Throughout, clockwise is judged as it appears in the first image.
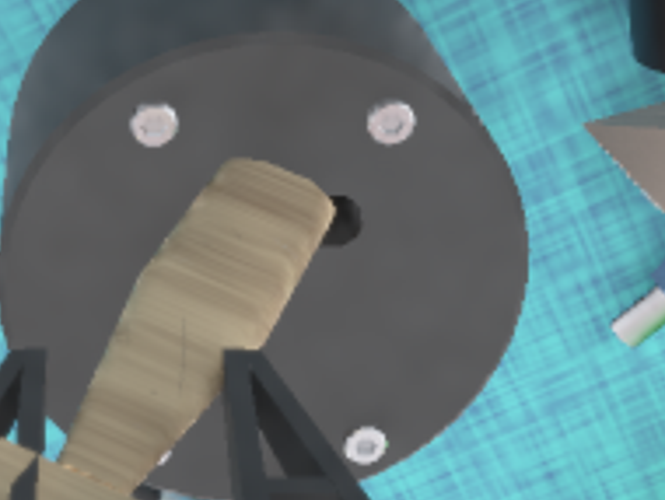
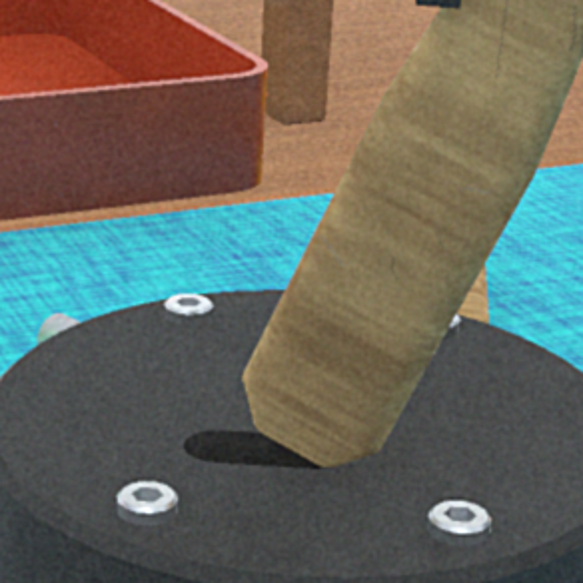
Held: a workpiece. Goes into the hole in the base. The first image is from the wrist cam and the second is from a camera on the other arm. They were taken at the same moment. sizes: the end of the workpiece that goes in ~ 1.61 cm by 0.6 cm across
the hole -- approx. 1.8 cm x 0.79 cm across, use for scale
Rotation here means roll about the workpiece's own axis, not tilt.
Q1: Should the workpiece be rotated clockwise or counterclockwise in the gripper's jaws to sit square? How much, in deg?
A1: 15° counterclockwise
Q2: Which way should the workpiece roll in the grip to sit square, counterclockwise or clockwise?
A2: Counterclockwise
